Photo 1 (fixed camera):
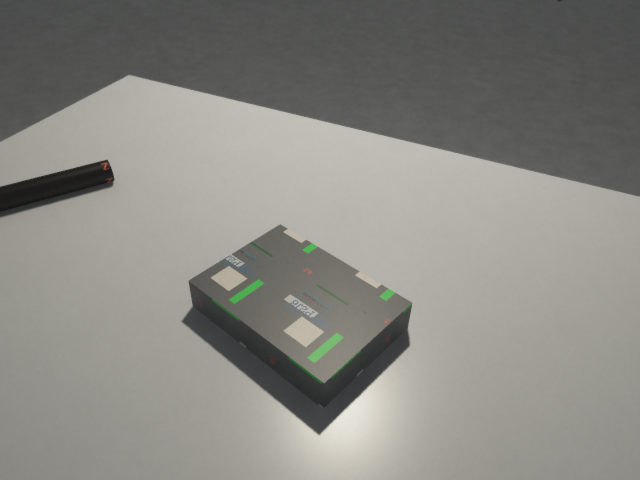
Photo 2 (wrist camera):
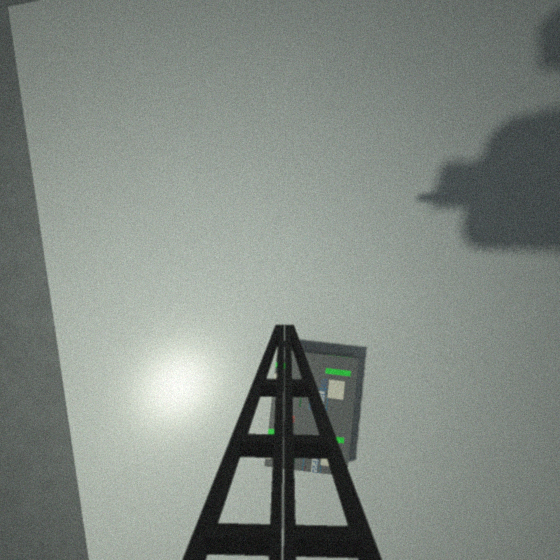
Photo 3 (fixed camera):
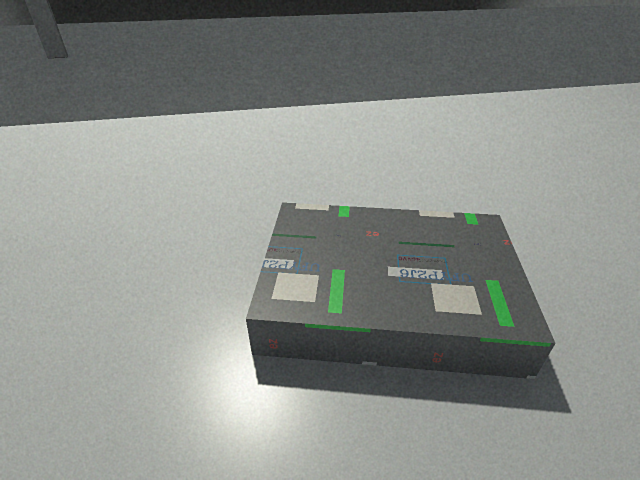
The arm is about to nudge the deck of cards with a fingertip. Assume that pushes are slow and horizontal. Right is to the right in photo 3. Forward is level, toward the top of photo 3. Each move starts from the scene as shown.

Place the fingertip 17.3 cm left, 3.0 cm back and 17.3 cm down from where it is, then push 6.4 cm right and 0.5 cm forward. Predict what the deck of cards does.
It slides along with almost no turn.

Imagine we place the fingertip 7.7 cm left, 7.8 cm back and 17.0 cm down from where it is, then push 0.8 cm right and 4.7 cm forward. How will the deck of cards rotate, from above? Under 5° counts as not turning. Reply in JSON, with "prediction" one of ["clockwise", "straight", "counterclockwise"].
{"prediction": "counterclockwise"}

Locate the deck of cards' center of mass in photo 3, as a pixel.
(389, 277)

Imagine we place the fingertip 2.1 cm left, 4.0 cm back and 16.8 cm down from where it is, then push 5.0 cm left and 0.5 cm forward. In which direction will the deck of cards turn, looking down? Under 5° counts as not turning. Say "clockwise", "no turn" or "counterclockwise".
clockwise

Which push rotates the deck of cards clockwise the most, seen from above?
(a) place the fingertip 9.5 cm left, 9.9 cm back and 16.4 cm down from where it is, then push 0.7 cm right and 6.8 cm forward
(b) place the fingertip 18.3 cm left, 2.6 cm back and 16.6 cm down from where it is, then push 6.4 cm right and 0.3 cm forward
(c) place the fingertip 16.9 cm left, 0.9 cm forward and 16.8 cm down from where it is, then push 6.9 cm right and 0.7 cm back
(c)

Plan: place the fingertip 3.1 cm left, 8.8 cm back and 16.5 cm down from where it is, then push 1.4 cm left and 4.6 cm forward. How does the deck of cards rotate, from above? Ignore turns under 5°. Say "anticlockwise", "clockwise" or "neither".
anticlockwise

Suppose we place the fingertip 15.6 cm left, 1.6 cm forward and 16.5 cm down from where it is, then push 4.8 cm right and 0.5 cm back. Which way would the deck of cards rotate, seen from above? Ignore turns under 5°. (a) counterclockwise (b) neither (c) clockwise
c

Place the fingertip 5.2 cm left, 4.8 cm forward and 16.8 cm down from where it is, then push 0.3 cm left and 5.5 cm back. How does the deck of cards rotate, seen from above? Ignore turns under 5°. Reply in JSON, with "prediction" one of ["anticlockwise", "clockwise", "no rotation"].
{"prediction": "clockwise"}

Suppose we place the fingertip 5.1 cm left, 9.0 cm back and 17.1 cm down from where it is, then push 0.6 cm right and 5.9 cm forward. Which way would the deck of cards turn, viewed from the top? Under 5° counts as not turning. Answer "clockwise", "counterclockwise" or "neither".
counterclockwise

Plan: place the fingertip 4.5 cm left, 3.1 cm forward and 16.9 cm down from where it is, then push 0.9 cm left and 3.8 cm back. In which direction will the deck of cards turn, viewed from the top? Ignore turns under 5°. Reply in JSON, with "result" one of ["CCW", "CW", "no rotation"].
{"result": "CW"}

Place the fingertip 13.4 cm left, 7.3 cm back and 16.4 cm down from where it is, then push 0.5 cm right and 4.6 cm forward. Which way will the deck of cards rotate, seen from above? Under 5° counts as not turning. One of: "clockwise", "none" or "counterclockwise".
clockwise
